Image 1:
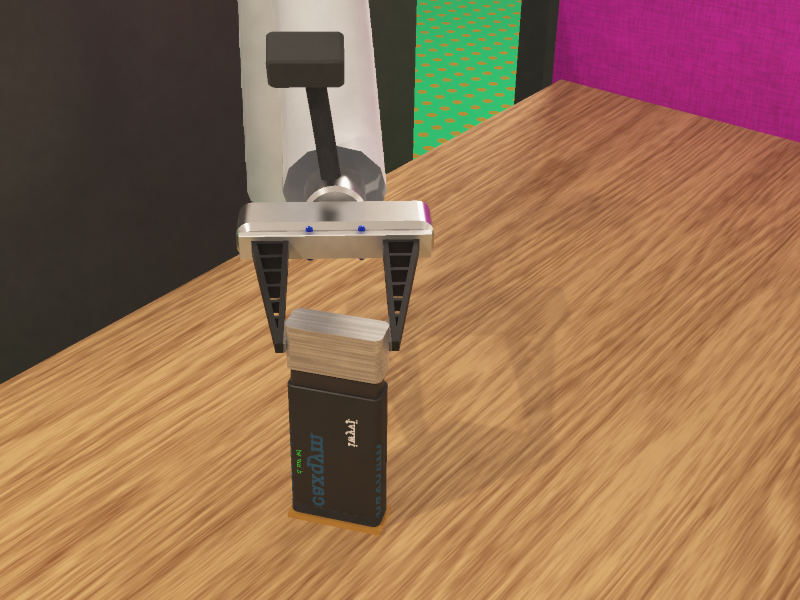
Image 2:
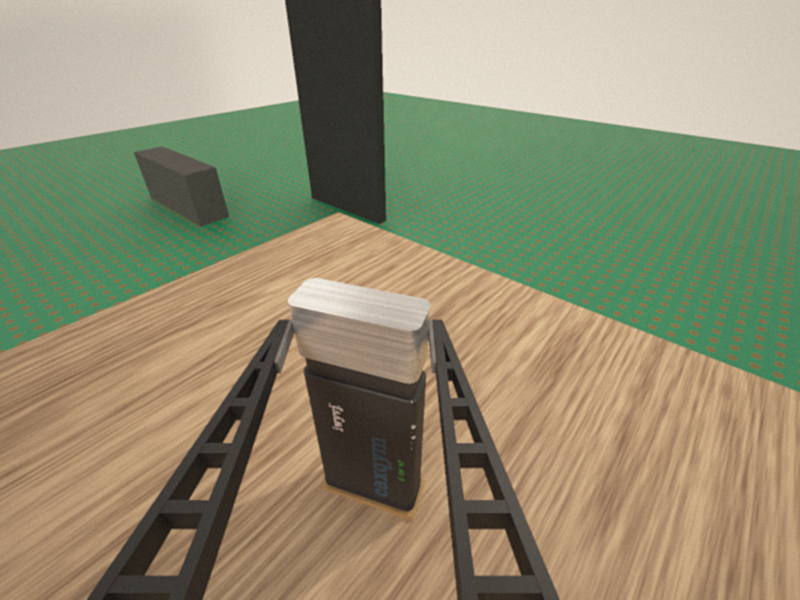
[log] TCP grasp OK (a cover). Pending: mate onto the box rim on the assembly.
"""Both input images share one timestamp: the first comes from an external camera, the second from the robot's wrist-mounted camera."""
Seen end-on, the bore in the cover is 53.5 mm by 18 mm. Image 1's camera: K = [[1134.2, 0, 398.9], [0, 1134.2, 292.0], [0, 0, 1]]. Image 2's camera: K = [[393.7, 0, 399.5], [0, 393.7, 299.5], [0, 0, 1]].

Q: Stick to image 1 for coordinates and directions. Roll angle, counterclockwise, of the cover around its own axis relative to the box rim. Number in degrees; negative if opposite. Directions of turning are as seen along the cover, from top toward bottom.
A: 0
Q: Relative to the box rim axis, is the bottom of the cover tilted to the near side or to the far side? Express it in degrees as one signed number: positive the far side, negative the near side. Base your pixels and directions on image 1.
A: 0
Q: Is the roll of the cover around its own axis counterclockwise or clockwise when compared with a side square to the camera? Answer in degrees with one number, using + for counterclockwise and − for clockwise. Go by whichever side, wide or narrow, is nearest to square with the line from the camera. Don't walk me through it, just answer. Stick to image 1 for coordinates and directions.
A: -18
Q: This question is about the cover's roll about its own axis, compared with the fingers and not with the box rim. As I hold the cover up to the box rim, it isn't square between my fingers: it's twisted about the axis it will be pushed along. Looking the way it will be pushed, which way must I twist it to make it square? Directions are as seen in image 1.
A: Counterclockwise
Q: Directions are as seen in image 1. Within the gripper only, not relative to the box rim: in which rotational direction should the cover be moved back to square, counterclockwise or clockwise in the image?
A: Counterclockwise
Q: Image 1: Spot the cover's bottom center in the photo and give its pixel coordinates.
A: [337, 366]
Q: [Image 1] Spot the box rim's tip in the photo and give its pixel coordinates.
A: [337, 368]
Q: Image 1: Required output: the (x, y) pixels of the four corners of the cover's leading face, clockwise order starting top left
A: [297, 348], [390, 364], [380, 385], [284, 368]
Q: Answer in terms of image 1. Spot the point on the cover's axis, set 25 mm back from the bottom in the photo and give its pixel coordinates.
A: [337, 329]
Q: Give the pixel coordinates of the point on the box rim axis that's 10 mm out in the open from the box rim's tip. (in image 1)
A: [337, 354]
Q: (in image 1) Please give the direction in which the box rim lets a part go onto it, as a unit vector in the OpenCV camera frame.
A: [-0.02, 0.85, 0.52]
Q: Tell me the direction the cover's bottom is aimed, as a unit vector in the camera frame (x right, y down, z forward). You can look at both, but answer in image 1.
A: [-0.02, 0.86, 0.52]
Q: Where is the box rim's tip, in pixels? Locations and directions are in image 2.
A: [363, 356]
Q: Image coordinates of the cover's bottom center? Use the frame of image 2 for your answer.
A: [362, 353]
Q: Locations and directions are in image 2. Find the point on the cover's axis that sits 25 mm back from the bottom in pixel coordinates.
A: [359, 309]
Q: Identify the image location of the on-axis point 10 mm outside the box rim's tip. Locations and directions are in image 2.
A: [362, 339]
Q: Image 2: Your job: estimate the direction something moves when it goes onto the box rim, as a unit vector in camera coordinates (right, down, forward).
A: [0.00, 0.81, 0.59]
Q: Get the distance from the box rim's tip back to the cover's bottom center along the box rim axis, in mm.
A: 1.7 mm
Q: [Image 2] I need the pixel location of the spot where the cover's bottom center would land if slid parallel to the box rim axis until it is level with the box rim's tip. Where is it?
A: [362, 356]
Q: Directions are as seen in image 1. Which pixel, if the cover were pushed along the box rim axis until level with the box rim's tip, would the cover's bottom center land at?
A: [337, 369]
